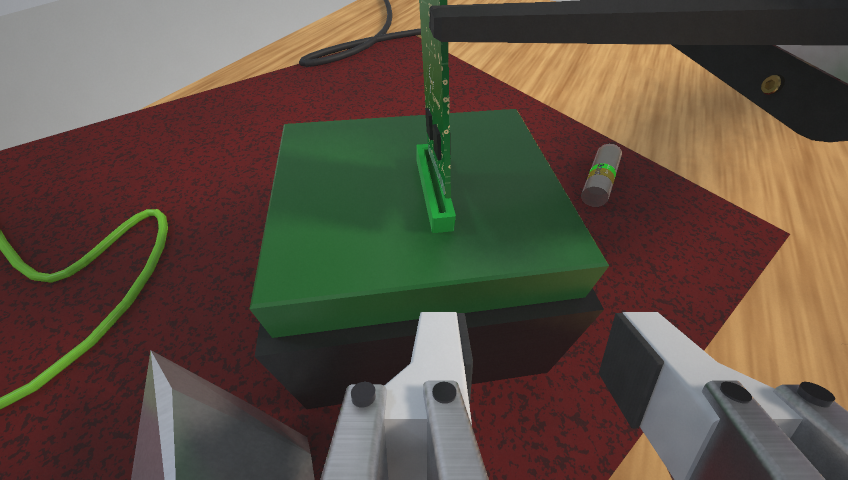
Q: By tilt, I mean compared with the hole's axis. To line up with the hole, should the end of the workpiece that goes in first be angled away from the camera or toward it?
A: away
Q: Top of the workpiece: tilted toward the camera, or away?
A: Away
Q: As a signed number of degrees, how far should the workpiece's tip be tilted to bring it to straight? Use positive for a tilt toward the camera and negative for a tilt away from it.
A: -11°
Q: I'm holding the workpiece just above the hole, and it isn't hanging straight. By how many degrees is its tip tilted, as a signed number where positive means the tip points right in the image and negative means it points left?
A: 5°
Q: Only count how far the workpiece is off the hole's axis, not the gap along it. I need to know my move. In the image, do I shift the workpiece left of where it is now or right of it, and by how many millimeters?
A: Left of it, 1 mm
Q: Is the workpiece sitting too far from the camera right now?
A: No
